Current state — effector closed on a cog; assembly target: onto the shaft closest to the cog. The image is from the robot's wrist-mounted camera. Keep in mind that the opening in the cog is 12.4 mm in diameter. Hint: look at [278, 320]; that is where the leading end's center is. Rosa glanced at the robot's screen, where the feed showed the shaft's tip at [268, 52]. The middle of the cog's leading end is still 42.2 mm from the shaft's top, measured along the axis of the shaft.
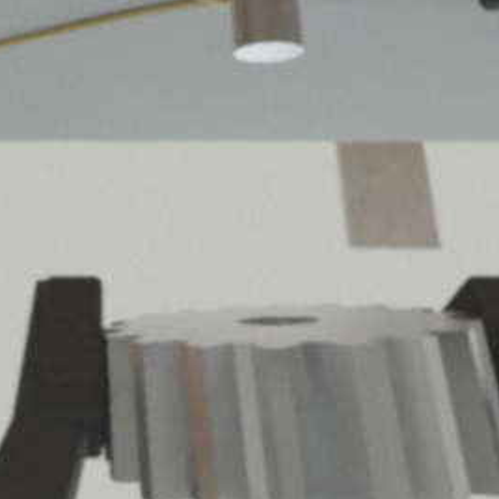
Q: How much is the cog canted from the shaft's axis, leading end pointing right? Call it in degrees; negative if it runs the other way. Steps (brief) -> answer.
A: Leading end at [278, 320]
10 mm back along its center line: [288, 396]
If it were straight, that would be at [284, 396]
The difference has a component of 3.9 px right
At about 7.05 px/mm, that's 3.9 / 7.05 = 0.6 mm
Its tail end leans asin(0.6 / 10) = 3° that way, so its leading end points left
=> -3
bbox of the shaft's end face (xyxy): [234, 43, 303, 61]
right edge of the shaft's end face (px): [303, 50]
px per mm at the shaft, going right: 5.9
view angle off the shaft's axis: 75°
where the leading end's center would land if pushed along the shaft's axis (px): [255, 53]
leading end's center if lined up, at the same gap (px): [293, 321]
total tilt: 3°
